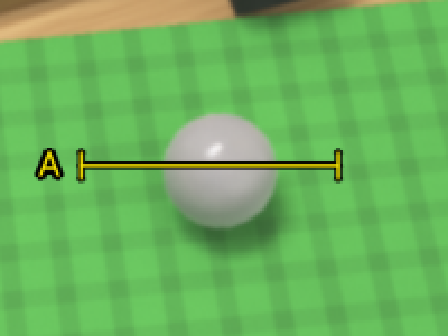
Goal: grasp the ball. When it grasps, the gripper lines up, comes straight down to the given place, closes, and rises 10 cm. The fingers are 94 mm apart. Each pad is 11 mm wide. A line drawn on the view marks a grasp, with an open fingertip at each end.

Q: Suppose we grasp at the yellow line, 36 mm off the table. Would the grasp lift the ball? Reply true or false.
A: false
